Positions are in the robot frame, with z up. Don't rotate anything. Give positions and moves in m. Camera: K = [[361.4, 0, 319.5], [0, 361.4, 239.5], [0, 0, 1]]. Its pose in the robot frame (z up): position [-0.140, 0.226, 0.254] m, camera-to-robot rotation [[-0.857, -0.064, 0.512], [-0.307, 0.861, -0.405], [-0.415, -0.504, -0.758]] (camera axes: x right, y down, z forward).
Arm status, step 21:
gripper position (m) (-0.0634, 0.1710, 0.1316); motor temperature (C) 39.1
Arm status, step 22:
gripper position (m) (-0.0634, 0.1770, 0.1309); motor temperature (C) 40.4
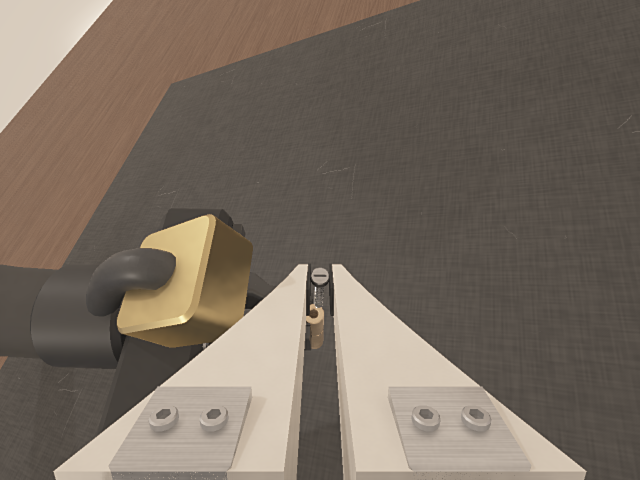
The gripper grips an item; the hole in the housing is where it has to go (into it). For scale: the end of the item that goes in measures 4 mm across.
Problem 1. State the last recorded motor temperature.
40.4 C

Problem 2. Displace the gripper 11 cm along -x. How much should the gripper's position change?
(-0.1100, 0.0000, 0.0000)

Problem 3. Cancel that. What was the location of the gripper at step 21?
(-0.0634, 0.1710, 0.1316)

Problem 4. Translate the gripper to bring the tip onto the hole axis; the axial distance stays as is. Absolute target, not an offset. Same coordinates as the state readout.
(-0.0619, 0.1794, 0.1318)
